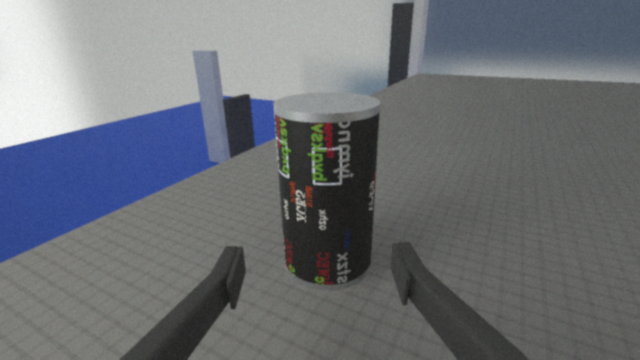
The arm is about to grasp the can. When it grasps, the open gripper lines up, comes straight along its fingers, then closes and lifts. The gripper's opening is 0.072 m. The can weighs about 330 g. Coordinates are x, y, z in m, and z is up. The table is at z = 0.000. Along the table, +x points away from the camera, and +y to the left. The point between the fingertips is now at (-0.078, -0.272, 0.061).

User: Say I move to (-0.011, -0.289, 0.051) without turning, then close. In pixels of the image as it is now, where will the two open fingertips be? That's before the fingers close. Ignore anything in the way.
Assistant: (290, 209) and (395, 207)

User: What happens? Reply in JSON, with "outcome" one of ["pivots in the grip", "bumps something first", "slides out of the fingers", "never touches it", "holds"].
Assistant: {"outcome": "bumps something first"}

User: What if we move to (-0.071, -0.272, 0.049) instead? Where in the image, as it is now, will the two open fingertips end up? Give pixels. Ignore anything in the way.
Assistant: (250, 268) and (386, 265)

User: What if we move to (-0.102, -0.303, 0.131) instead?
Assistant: (299, 131) and (508, 127)

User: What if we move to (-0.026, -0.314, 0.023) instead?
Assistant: (328, 256) and (434, 254)

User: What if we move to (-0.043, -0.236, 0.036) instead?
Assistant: (203, 256) and (319, 253)
